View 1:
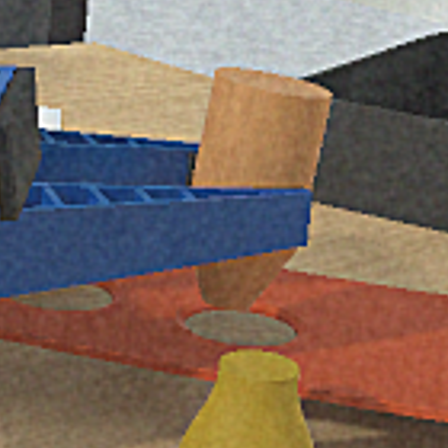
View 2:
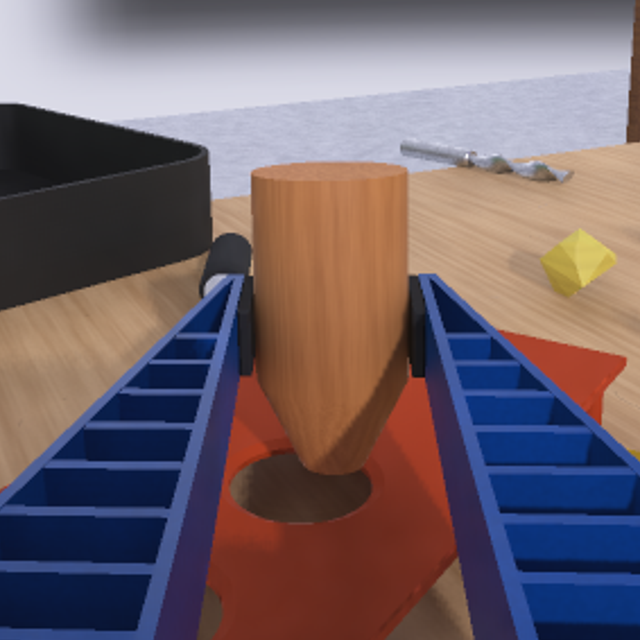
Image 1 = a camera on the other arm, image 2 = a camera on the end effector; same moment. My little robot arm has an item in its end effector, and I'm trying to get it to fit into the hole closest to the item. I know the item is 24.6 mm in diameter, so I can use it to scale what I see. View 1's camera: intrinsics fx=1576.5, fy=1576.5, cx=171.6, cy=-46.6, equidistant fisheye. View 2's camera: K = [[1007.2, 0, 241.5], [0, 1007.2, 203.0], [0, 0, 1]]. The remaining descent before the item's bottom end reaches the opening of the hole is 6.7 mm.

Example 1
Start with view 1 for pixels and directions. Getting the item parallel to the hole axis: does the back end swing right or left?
left
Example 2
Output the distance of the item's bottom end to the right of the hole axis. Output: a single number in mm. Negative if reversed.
-3.8
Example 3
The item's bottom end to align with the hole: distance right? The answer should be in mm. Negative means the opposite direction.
3.8
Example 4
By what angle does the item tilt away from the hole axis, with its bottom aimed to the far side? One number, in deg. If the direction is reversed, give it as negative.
-3
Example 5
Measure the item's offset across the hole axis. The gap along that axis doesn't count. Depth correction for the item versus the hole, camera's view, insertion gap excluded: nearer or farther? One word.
farther
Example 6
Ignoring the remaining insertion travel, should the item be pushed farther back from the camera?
Yes.
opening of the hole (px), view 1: x=241, y=321
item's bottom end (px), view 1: x=225, y=302
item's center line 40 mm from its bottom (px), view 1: x=265, y=120
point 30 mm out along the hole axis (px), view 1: x=257, y=189
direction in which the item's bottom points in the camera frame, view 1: [-0.20, 0.98, 0.09]
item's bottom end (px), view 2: x=333, y=461
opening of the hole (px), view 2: x=300, y=477
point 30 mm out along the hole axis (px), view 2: x=296, y=314
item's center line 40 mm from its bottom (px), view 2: x=329, y=222
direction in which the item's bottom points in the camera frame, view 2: [0.03, 0.99, 0.16]
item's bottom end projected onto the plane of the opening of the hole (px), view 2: x=333, y=497
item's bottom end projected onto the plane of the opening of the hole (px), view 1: x=222, y=331
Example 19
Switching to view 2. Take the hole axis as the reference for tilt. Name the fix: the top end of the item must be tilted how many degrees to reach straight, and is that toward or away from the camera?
6 degrees toward the camera
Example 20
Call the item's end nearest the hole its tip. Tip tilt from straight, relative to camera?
6° toward the camera.
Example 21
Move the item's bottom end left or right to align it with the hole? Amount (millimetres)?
left, 5.6 mm
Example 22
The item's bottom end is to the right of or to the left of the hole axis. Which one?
right
